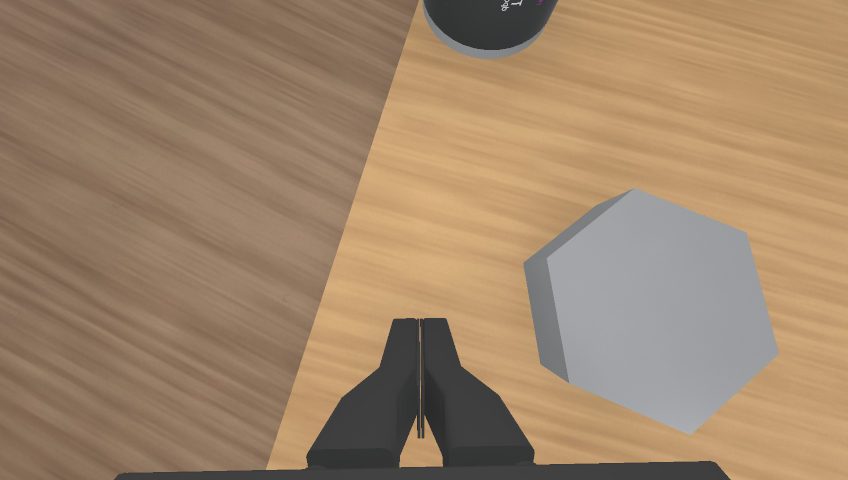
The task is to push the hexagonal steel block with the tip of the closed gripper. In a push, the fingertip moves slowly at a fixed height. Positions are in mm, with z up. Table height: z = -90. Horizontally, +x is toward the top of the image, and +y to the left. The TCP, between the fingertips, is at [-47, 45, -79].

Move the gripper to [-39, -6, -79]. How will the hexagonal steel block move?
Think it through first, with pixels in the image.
The push goes from [420, 341] to [576, 317].
In the image, it goes mostly right.
The center of mass is at [636, 303].
The push's line passes through the center of mass.
Pushing right, through the center of mass, slides it with almost no turn.
Answer: It slides along with almost no turn.
